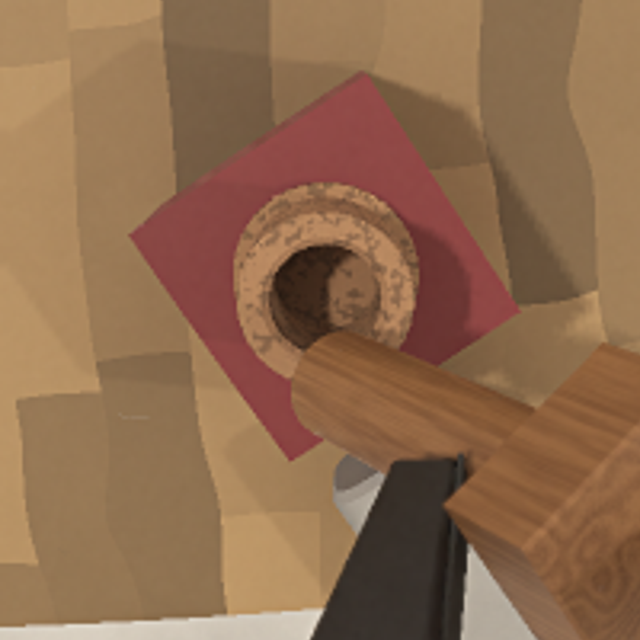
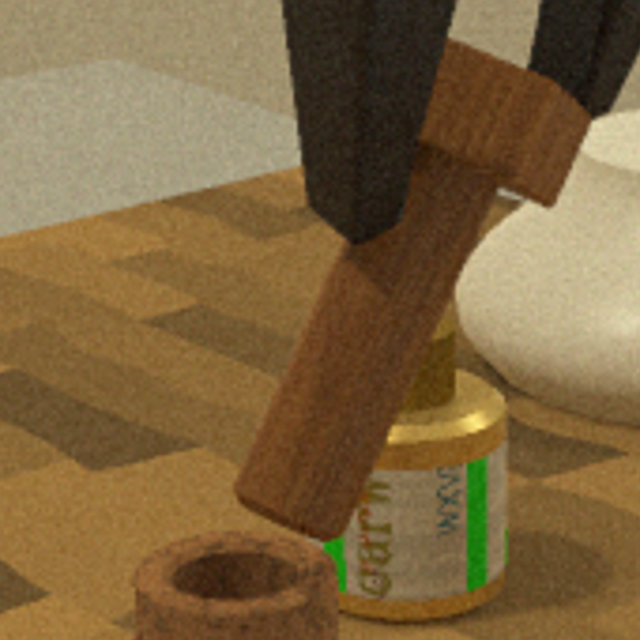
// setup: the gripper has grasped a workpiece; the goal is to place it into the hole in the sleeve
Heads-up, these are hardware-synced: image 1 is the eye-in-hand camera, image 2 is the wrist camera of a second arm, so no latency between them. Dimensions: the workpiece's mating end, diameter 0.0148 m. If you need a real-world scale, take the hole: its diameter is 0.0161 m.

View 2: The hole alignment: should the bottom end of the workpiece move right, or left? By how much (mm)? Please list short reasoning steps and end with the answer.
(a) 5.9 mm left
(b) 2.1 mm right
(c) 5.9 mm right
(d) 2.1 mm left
Tip at [283, 522], hole at [235, 569]
Gap along the axis ≈ 9.1 mm
Pushed straight in, it lands at [284, 591]
Its miss has a component of 48.4 px right
Scale that way ≈ 8.14 px/mm
Offset = 48.4 / 8.14 = 5.9 mm
=> a
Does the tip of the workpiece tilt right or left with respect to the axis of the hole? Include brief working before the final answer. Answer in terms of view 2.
Tip at [283, 522]
50 mm back along its center line: [452, 144]
If it were straight, that would be at [274, 121]
The difference has a component of 182.4 px right
At about 8.46 px/mm, that's 182.4 / 8.46 = 21.6 mm
Its rear end leans asin(21.6 / 50) = 26° that way, so its tip points left
=> left
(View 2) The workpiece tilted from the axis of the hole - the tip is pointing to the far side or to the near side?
near side
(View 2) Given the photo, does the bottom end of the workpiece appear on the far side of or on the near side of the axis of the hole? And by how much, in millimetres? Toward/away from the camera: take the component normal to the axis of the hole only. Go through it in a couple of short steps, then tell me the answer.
View 2: tip at [283, 522], hole at [235, 569]
View 1: tip at [333, 381], hole at [325, 301]
Let g be the gap along the axis, d the offset away from view 2's camera, and s the offset to the right in view 2
s ≈ 5.9 mm
In view 2 it looks 5.5 mm out along the axis: 0.92 g + 0.4 d = 5.5
In view 1 it looks 10.8 mm out along the axis: 0.21 g - 0.83 d + 0.52 s = 10.8
Solving: g = 9.0 mm, d = -7.0 mm
=> near side, 7.0 mm
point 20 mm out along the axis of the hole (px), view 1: [324, 335]
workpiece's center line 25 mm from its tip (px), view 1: [440, 435]
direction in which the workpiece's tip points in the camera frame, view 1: [-0.64, -0.19, 0.74]
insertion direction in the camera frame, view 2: [0.01, 0.95, 0.31]
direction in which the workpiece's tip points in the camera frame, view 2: [-0.41, 0.91, 0.00]
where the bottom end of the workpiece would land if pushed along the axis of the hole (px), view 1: [333, 364]
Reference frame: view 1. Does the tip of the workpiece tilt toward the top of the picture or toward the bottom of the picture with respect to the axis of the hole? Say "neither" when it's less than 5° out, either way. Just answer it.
neither
